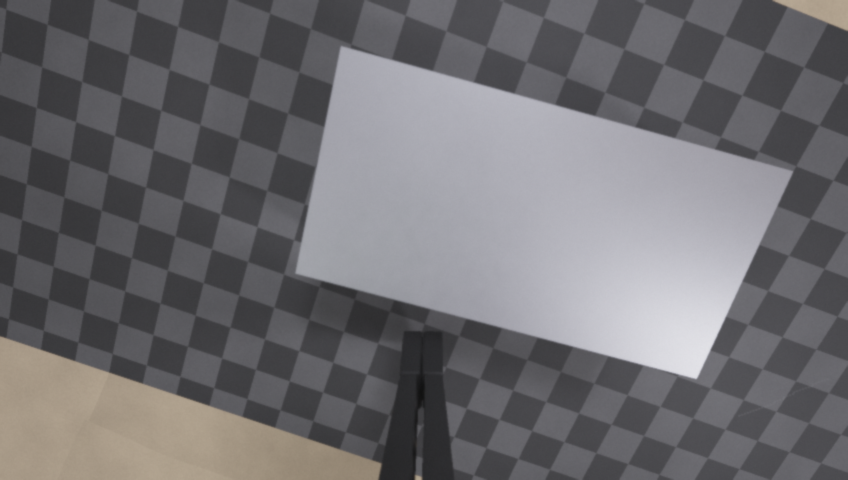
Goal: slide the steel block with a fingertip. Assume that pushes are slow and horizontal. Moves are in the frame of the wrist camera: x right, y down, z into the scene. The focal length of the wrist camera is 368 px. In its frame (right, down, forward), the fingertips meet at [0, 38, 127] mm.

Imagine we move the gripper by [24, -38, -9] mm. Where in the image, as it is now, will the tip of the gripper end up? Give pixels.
[499, 238]

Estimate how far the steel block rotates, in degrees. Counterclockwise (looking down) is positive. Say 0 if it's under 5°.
0
